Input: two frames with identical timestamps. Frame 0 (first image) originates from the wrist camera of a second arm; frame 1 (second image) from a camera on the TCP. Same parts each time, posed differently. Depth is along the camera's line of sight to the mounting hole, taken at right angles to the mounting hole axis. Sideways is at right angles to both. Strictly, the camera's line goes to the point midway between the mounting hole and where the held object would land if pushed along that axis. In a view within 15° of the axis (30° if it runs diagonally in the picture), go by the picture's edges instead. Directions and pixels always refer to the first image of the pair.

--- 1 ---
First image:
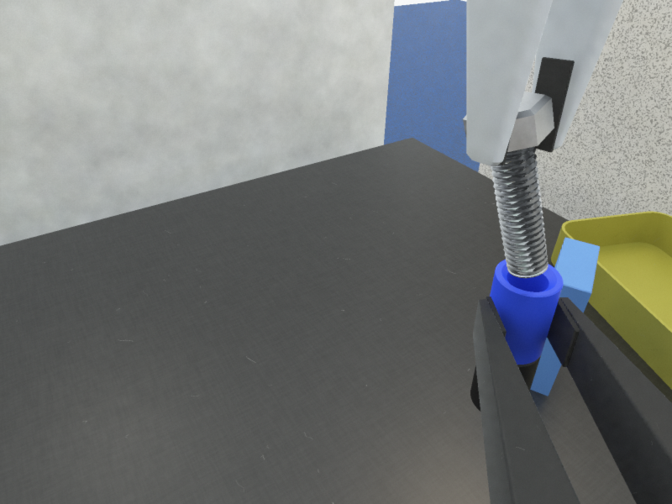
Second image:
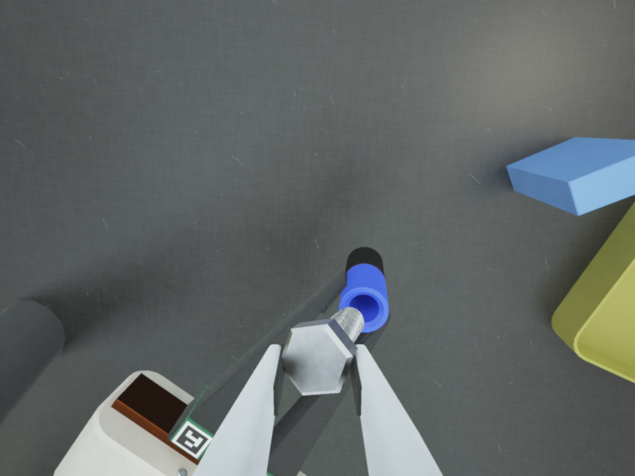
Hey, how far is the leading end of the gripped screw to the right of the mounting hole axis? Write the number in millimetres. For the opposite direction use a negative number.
-1
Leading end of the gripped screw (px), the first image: [527, 267]
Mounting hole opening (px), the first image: [528, 275]
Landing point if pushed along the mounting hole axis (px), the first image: [523, 284]

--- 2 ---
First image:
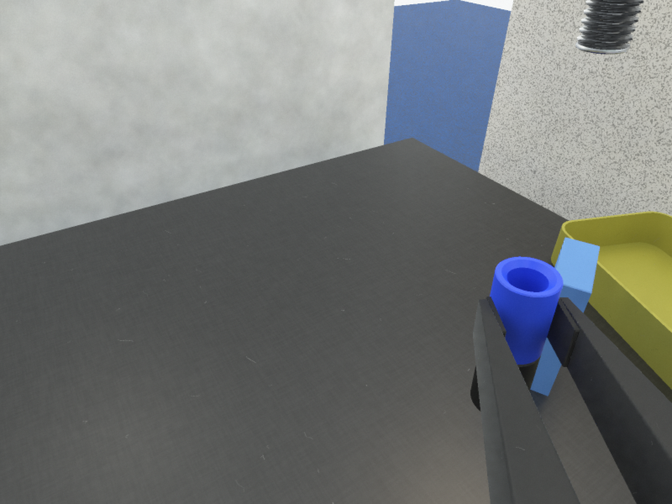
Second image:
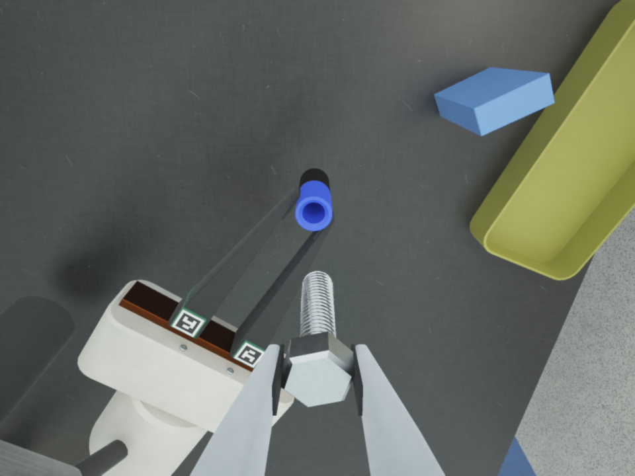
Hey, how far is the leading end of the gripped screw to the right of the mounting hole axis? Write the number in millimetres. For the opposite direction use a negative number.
3
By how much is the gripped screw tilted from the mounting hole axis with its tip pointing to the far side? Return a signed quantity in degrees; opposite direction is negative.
0
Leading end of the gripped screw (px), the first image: [601, 48]
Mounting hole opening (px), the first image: [528, 275]
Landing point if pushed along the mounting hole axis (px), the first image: [539, 276]

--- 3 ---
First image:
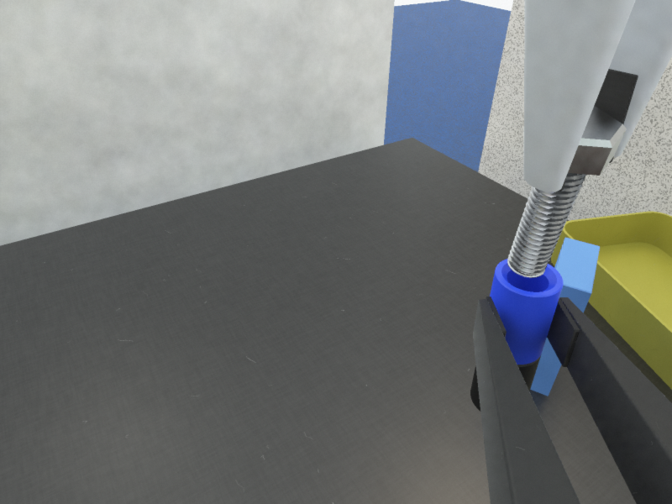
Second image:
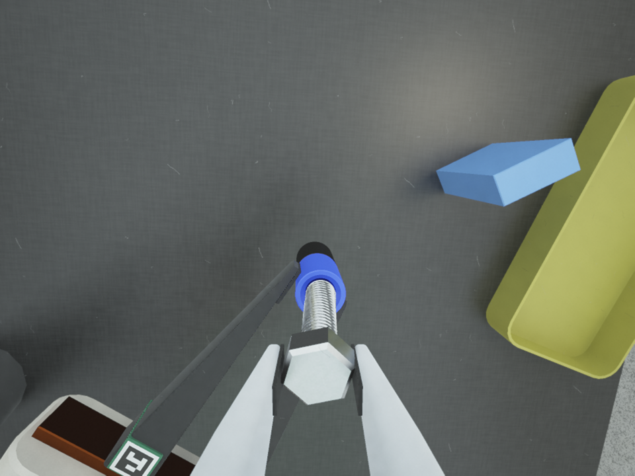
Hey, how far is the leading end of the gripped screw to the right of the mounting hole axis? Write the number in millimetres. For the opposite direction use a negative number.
-2
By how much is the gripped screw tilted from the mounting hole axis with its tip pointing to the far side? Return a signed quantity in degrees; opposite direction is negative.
8
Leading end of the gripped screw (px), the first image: [525, 265]
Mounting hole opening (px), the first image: [528, 275]
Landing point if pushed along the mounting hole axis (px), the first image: [523, 272]
